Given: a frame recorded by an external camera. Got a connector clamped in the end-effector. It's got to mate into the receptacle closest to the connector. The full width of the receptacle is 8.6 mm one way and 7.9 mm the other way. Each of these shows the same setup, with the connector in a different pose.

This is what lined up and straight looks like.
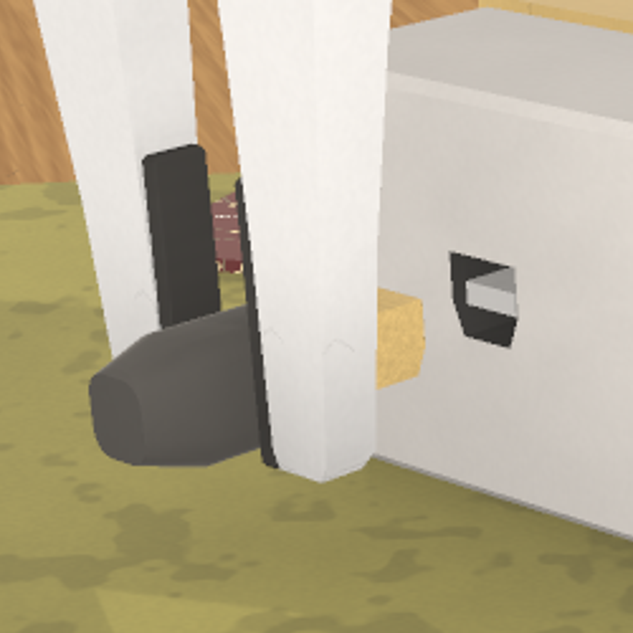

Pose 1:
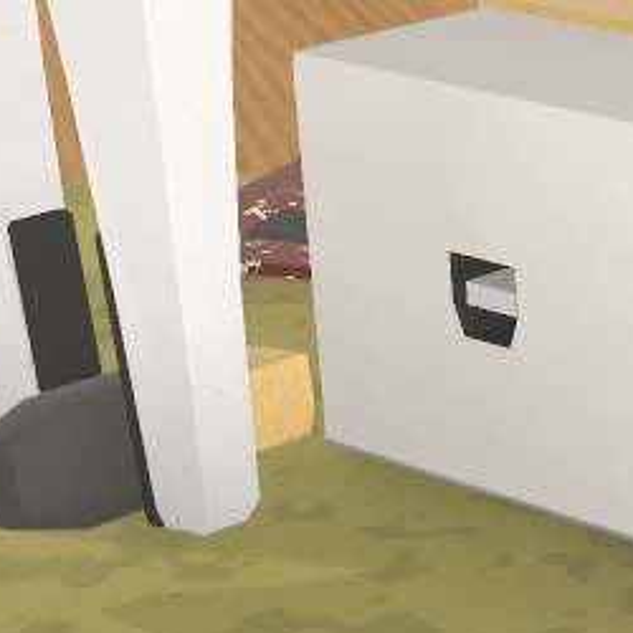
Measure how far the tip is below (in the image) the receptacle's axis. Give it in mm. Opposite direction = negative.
+1.9
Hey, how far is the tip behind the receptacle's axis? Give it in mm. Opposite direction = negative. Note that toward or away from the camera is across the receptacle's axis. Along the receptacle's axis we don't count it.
+4.4
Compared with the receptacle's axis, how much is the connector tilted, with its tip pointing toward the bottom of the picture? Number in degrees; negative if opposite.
0.0

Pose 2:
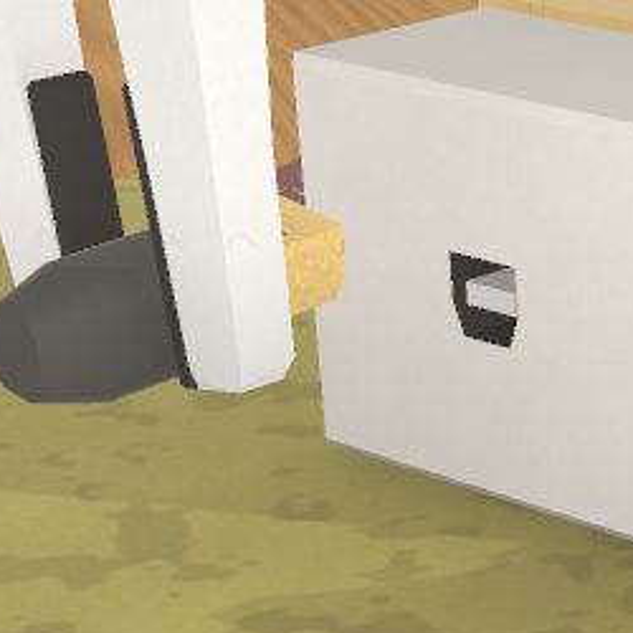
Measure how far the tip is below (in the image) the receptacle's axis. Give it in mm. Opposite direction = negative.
-8.6
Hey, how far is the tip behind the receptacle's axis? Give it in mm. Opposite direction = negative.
-3.4
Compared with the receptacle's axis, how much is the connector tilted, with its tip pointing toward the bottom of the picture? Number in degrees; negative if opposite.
-2.4

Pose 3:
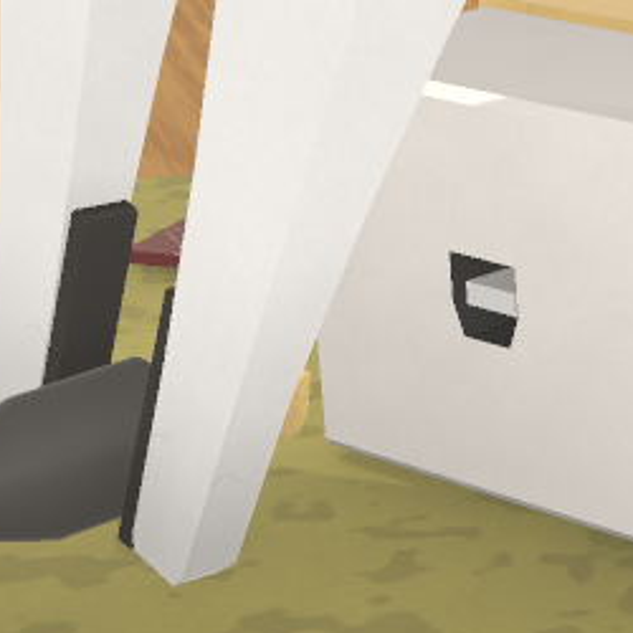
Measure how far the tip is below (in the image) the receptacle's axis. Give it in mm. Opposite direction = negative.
+1.3
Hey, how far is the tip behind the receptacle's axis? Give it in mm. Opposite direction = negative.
+0.5
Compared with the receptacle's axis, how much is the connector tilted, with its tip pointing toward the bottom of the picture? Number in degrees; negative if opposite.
-0.9
